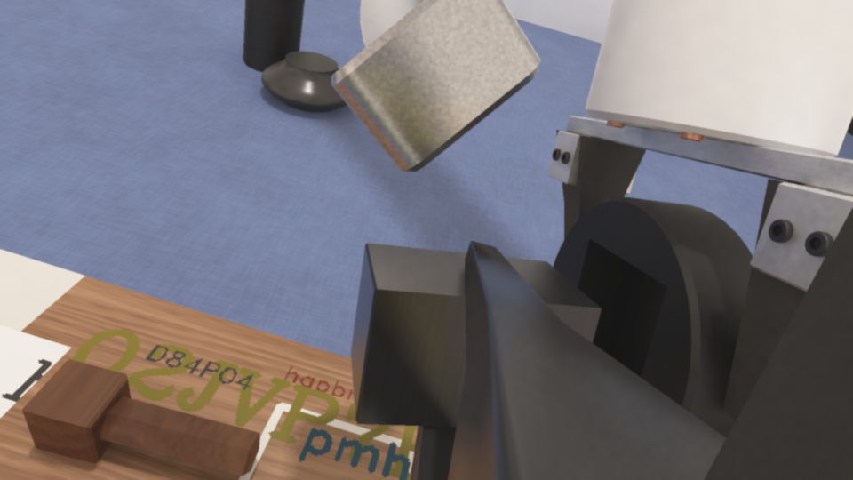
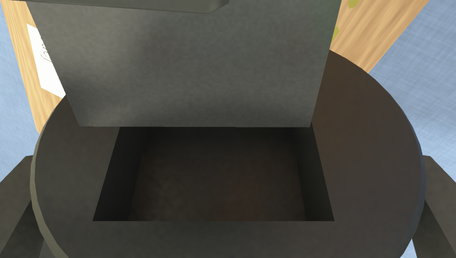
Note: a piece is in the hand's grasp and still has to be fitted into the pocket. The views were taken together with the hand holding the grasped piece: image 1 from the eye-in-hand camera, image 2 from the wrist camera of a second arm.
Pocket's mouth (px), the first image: (605, 325)
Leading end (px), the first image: (558, 339)
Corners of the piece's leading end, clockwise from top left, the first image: (548, 264), (601, 309), (570, 427), (526, 362)
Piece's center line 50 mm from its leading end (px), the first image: (377, 326)
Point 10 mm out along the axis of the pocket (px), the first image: (573, 323)
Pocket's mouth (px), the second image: (216, 132)
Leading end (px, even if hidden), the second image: (201, 61)
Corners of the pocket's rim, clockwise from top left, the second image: (135, 72), (300, 72), (334, 221), (92, 221)
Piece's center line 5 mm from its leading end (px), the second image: (199, 37)
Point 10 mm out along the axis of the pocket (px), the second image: (214, 95)
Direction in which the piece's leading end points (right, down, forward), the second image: [-0.01, 0.69, 0.73]
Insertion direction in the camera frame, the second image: [0.00, 0.69, 0.72]
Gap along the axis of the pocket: 14.5 mm
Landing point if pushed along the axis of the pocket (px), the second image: (204, 119)
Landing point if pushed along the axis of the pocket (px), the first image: (606, 342)
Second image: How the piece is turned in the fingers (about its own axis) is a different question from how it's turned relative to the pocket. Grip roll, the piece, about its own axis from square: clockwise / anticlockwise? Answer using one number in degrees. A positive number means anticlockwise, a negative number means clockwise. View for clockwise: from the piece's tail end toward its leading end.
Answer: +4.0
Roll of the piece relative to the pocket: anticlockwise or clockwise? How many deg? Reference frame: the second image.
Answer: 0.0°
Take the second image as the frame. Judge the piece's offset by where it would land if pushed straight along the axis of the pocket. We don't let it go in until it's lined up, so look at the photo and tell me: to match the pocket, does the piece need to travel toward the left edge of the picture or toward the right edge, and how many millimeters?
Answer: Toward the right edge, 2.2 mm
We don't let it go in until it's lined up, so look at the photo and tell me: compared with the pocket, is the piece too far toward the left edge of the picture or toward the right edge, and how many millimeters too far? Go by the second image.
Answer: Toward the left edge, 2.2 mm
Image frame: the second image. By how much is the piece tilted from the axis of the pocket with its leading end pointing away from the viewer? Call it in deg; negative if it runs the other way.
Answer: +0.5
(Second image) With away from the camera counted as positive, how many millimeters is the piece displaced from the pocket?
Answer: 4.1 mm
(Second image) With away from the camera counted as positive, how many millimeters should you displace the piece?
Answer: -4.1 mm
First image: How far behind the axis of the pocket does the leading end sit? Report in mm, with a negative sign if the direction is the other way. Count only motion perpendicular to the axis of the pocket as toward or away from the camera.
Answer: -0.6
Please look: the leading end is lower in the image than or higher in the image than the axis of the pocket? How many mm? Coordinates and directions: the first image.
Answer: Lower, 4.6 mm
